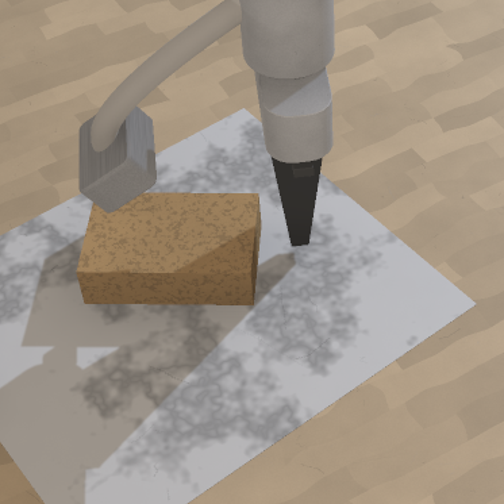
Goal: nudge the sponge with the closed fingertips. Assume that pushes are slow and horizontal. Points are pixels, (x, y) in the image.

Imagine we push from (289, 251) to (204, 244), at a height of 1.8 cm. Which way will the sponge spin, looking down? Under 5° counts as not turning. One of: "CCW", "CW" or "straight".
straight

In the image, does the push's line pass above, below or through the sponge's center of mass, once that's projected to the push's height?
Through it

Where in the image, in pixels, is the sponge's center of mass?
(173, 247)
